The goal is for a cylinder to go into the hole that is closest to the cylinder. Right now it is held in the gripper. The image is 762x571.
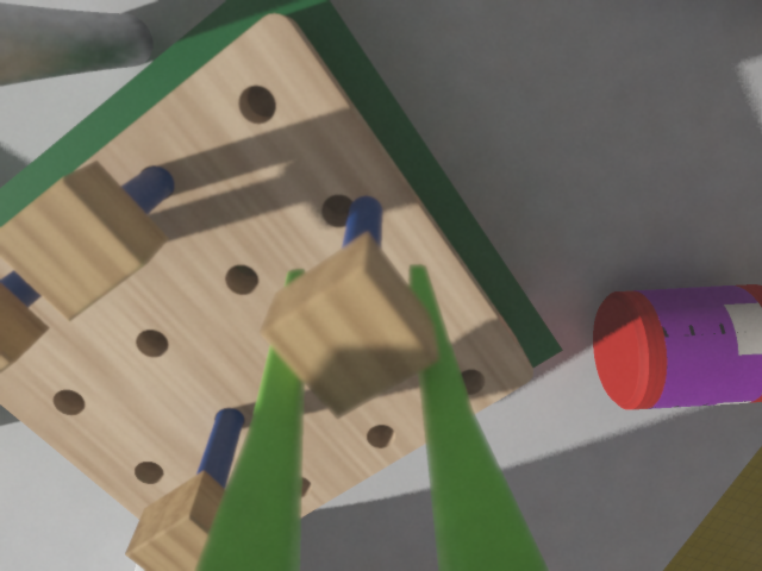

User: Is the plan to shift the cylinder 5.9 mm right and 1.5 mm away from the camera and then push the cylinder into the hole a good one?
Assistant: No. That move goes the wrong way. Swing the cylinder's tail end 4° right, pivoting on its tip. Move the cylinder 5.9 mm left and 1.5 mm away from the camera. Then slide it straight in.
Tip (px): [366, 212]
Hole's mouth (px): [338, 211]
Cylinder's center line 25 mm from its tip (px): [360, 256]
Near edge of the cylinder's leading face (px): [365, 195]
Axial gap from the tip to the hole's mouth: 6.4 mm
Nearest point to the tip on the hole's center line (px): [338, 219]
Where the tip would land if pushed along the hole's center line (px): [365, 204]
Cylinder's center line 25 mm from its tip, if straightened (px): [370, 252]
